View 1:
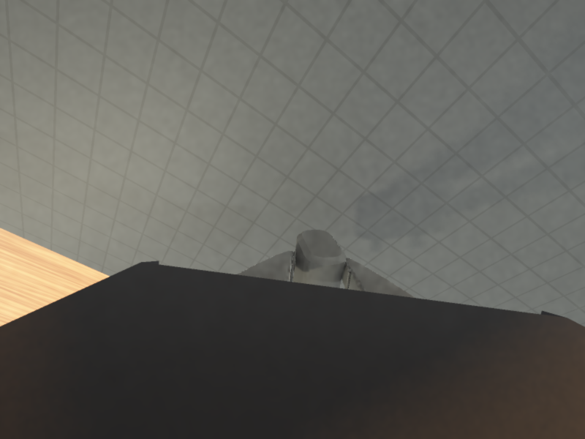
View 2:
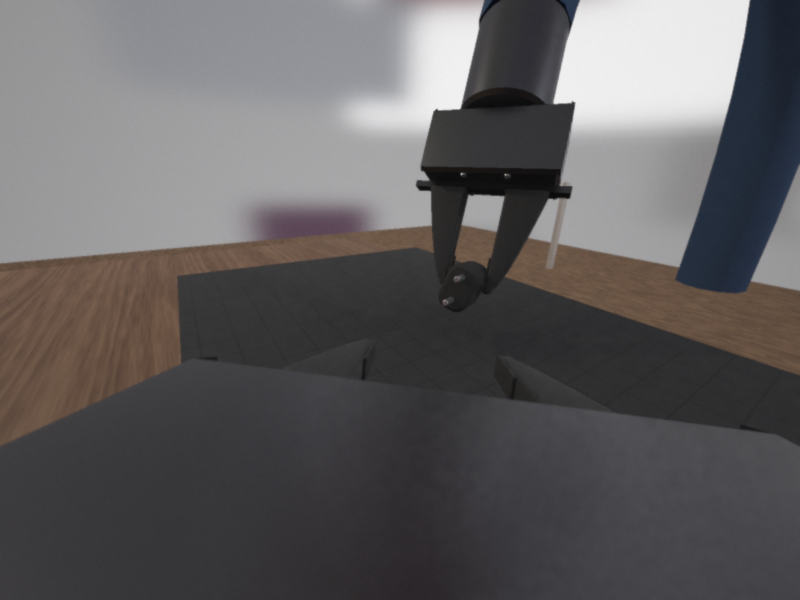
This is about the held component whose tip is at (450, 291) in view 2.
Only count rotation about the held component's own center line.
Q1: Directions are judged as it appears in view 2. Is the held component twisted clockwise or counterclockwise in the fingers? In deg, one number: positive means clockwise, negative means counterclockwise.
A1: +17.9
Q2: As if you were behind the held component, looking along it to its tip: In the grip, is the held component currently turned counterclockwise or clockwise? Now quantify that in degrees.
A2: counterclockwise, 17.9°
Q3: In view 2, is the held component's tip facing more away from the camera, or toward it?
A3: toward
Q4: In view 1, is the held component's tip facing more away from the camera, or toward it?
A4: away
